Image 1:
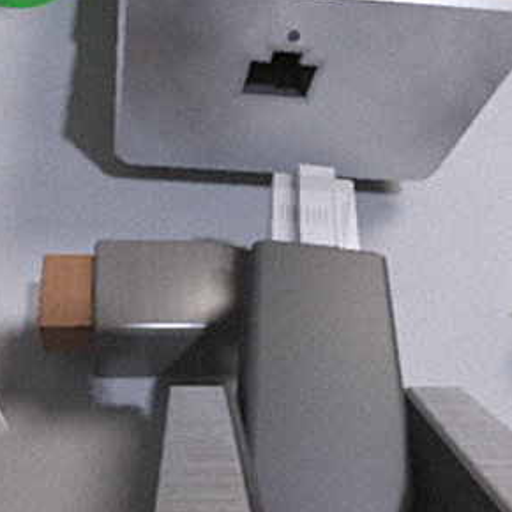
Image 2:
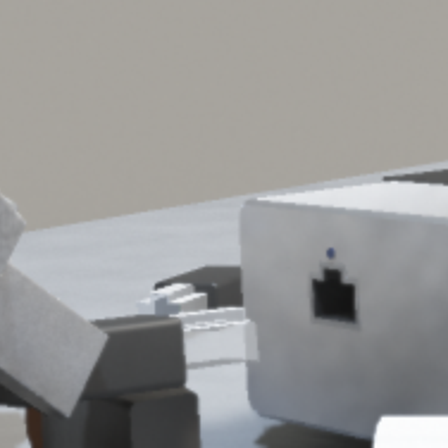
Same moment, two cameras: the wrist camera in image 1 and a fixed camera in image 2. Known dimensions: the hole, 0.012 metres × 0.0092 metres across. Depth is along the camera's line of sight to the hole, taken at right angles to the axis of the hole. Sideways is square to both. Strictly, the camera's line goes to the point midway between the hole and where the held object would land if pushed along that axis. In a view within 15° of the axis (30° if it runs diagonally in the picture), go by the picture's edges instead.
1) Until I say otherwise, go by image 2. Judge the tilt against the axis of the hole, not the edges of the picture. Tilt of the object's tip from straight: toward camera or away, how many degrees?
Toward, 9°

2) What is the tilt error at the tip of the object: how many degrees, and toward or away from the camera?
9° toward the camera

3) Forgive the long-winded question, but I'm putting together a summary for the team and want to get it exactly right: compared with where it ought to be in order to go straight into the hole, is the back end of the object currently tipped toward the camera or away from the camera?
Away

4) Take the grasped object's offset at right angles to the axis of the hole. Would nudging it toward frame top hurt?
No

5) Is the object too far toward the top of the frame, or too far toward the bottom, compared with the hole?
Too far toward the bottom

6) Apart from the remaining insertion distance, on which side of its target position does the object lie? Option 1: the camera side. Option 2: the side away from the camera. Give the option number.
1

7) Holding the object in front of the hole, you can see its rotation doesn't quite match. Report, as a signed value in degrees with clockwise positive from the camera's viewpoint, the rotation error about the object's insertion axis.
-5 degrees

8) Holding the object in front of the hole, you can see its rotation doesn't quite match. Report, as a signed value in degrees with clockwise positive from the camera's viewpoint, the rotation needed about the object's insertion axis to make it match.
+5 degrees

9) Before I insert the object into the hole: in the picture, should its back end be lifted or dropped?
Dropped

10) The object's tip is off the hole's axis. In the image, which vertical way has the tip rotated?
Down

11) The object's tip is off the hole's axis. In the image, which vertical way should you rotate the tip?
Up
